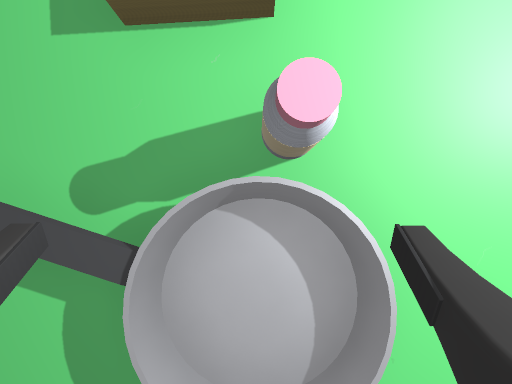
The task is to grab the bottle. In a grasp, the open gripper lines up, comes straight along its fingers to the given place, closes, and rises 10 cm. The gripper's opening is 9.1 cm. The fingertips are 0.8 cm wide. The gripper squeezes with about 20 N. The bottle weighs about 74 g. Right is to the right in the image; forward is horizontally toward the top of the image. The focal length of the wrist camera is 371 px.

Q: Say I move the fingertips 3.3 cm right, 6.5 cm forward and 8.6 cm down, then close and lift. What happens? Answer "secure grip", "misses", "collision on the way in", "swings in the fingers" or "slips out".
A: secure grip

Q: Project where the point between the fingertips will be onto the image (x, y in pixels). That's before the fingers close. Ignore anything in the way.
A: [303, 86]

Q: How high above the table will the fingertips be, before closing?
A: 7.7 cm

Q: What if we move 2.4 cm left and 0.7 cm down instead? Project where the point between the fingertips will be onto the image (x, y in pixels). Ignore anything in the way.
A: [136, 232]

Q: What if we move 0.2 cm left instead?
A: [210, 234]

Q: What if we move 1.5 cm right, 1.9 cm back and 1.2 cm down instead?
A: [273, 294]

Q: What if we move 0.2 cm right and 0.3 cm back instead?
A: [224, 244]

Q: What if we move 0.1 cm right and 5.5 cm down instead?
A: [235, 221]

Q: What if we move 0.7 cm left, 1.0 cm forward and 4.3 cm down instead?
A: [211, 195]

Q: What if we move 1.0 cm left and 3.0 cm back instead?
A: [181, 347]

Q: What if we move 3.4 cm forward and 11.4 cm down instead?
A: [239, 155]
